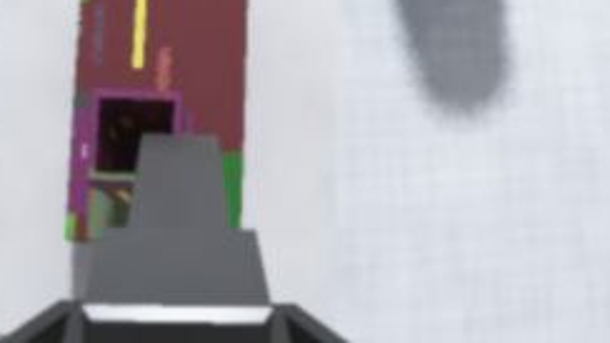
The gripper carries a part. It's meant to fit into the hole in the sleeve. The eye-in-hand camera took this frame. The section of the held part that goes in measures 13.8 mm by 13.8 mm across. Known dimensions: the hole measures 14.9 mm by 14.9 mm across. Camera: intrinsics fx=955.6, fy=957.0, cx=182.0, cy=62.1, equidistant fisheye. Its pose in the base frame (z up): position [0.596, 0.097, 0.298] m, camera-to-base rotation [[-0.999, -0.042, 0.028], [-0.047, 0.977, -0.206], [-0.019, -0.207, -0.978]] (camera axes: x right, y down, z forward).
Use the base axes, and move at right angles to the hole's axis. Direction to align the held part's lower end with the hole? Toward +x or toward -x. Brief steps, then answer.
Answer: Move to the right ≈ -8.8 mm, along [-1.00, -0.05, 0.00]
Move toward the bottom of the picture ≈ -7.2 mm, along [-0.05, 1.00, 0.00]
x: -8.8 × -1.0 + -7.2 × -0.05 = 9.2 mm
=> +x

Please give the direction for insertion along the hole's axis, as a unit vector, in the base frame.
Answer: [0.00, 0.00, -1.00]

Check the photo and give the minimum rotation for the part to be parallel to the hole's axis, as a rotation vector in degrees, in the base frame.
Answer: [22, 2, 0]

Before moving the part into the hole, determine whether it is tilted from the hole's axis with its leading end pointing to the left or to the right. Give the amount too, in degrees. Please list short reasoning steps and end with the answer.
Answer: Leading end at (179, 170)
50 mm back along its center line: (177, 273)
If it were straight, that would be at (171, 135)
The difference has a component of 6.0 px to the right
At about 7.39 px/mm, that's 6.0 / 7.39 = 0.8 mm
Its top leans asin(0.8 / 50) = 1° that way, so its leading end points to the left
=> 1° left

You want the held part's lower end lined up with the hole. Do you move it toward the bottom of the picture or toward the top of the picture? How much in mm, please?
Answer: 7.2 mm up

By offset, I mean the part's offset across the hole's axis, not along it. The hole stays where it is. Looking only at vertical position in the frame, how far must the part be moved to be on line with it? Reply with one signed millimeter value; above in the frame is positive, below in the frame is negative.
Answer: +7.2 mm

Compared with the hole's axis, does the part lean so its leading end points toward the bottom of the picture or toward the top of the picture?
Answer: up

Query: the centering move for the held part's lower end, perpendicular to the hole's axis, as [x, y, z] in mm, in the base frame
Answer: [9.1, -6.8, 0.0]

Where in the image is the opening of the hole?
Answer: (134, 136)

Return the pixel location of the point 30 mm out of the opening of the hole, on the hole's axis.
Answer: (122, 112)

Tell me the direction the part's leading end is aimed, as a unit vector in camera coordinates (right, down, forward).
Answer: [0.00, -0.17, 0.99]

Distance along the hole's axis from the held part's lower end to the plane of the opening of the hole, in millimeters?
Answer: Unclear when looking along the axis: about 3 to 22 mm. A look from the side would help.

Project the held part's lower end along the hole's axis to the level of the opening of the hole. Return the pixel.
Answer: (180, 173)
